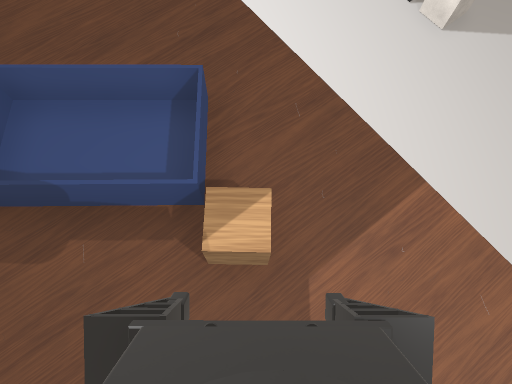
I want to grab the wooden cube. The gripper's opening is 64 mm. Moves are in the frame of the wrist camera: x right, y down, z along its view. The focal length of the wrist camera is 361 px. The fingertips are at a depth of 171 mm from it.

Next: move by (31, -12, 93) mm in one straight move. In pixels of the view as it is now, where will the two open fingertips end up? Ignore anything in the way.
(255, 249) and (342, 249)

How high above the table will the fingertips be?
85 mm

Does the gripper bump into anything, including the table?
No
